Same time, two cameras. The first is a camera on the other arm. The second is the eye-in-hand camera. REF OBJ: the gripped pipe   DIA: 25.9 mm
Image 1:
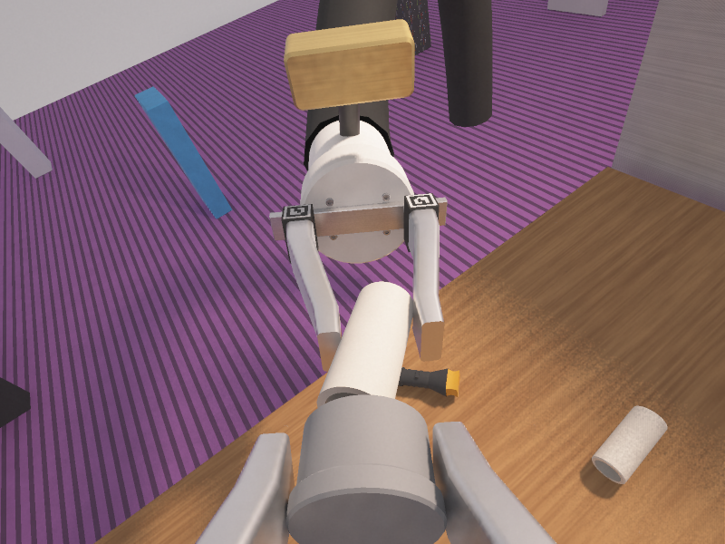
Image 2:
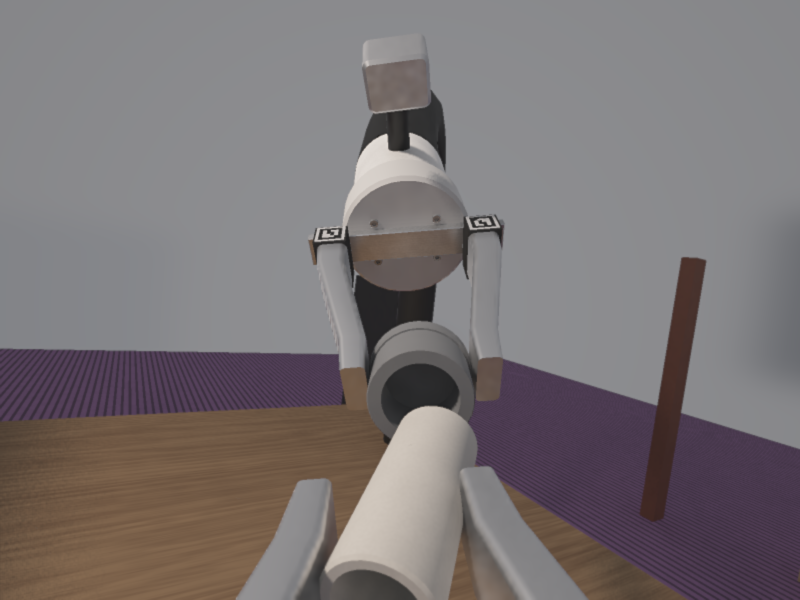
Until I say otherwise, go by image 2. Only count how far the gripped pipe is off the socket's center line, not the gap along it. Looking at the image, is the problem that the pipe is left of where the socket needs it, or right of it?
It's right of it.
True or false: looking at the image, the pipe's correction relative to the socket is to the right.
False
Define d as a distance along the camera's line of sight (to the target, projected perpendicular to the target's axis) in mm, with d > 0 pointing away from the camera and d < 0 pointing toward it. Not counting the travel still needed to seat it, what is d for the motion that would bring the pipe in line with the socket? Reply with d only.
-8.2
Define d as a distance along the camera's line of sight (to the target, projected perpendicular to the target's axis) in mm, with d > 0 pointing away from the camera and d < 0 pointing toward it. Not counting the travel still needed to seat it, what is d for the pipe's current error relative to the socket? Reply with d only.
8.2
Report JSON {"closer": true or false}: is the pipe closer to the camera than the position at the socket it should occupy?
{"closer": false}
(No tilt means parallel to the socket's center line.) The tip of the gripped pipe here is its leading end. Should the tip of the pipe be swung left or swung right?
It should be swung left.
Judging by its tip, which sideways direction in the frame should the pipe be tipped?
Left
